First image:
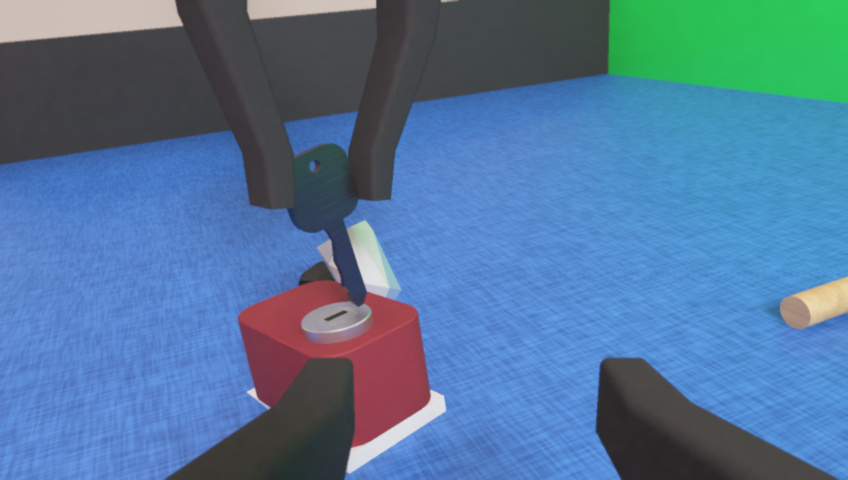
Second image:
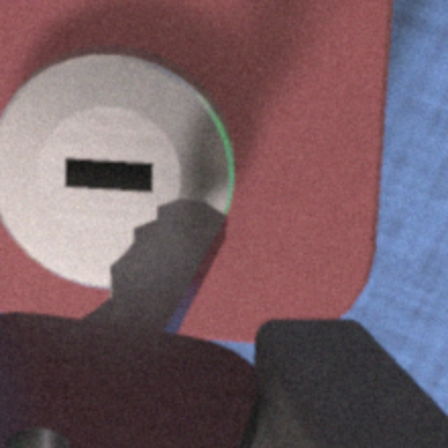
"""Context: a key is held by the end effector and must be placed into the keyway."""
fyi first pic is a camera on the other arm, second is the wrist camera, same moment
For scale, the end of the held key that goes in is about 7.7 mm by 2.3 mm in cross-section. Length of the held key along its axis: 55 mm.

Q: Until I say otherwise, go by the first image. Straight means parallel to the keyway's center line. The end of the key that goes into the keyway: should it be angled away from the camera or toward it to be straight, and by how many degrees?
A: Toward the camera, 5°

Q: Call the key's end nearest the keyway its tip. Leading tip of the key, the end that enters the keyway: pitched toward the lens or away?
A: Away

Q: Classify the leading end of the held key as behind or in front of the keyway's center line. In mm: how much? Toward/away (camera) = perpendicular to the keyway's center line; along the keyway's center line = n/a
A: behind, 2 mm

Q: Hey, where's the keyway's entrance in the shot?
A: (336, 315)

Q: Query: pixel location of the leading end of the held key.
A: (359, 304)

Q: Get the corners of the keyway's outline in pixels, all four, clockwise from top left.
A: (323, 319), (343, 310), (348, 312), (328, 321)

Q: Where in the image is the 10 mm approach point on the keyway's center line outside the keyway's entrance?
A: (330, 287)

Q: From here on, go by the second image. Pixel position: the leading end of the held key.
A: (191, 211)

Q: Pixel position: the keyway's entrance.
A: (108, 175)

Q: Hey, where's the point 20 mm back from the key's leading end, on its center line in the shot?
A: (143, 290)

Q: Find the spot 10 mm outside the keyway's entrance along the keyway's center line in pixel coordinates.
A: (98, 209)

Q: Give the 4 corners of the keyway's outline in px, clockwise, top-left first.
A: (65, 157), (153, 162), (152, 192), (64, 187)

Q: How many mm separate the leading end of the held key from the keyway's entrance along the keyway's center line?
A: 1 mm

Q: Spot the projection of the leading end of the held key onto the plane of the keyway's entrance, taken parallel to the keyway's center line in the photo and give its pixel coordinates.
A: (192, 206)

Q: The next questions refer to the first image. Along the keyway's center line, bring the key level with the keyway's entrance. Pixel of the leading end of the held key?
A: (359, 308)

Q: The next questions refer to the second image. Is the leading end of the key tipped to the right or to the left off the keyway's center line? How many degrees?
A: right, 9 degrees

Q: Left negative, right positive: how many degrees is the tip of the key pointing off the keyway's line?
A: 9°
